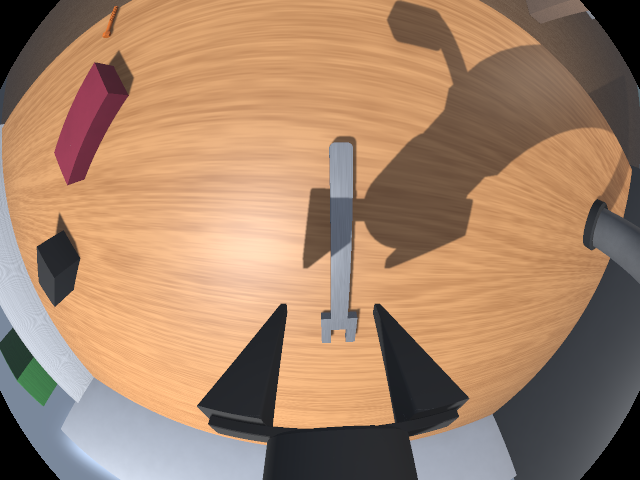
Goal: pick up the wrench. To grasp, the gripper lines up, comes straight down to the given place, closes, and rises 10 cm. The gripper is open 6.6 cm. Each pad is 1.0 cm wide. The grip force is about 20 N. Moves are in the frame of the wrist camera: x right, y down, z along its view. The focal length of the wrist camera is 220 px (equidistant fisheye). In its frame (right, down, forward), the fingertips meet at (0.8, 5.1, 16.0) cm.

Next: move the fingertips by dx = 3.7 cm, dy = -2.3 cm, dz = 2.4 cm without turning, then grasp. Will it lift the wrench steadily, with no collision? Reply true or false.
false

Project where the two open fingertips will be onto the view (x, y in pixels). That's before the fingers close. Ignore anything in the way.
(334, 273) and (407, 272)

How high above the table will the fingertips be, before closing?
0.6 cm

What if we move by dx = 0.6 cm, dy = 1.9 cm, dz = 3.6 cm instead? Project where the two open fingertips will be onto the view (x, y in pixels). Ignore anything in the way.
(300, 315) and (370, 315)

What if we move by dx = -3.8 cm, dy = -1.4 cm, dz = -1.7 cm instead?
(230, 292) and (325, 297)

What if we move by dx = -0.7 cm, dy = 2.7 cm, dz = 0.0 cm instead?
(279, 338) and (362, 339)

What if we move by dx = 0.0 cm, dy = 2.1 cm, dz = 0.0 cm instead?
(287, 332) and (372, 332)

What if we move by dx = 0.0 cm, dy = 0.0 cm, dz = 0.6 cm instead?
(288, 305) and (371, 305)
